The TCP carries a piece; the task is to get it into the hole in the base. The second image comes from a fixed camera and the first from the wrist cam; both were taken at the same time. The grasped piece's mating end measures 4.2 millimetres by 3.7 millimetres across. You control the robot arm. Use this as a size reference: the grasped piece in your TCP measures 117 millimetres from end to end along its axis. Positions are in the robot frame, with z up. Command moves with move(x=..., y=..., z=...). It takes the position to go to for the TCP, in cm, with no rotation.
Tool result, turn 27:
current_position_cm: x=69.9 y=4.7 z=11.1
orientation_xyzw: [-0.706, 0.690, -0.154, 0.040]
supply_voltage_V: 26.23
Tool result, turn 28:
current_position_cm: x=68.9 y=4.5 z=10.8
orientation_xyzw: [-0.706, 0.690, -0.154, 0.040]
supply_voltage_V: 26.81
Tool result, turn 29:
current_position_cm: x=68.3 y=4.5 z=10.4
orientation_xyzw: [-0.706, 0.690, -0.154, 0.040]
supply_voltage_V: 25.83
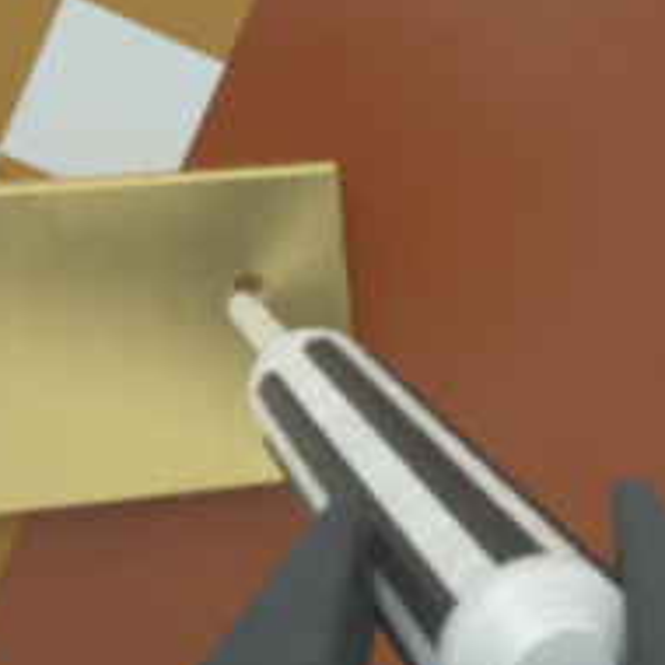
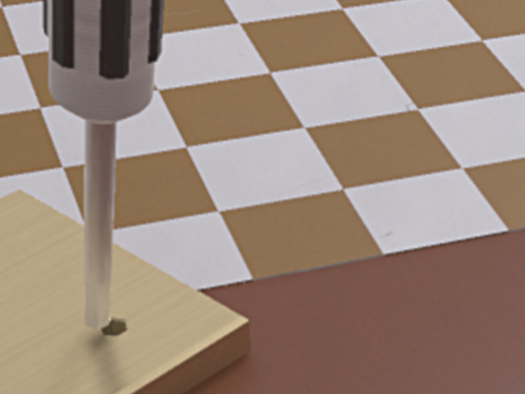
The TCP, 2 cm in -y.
move(x=68.3, y=2.5, z=10.4)

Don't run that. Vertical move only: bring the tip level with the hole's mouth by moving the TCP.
move(x=68.3, y=4.5, z=10.2)
